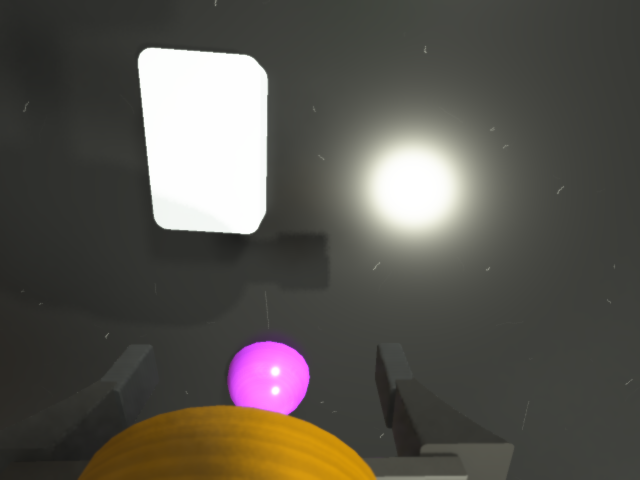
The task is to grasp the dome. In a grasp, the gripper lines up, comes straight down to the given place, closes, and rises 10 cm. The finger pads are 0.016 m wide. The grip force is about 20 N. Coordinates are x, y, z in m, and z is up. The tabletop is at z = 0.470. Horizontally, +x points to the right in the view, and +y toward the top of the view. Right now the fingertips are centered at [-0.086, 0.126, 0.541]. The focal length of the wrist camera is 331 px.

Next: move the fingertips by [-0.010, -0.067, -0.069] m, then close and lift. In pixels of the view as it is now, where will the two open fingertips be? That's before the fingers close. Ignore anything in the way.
[203, 375] and [337, 374]

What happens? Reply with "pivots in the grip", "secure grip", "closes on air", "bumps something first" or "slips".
secure grip

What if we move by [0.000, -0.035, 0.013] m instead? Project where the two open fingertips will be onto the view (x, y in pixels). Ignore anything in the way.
[156, 455] and [376, 453]

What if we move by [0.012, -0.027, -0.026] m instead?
[211, 371] and [387, 370]

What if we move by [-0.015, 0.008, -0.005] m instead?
[123, 340] and [339, 339]

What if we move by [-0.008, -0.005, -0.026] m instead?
[165, 336] and [350, 335]

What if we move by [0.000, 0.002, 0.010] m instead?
[142, 376] and [380, 375]

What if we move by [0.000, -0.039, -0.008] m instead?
[177, 419] and [368, 417]
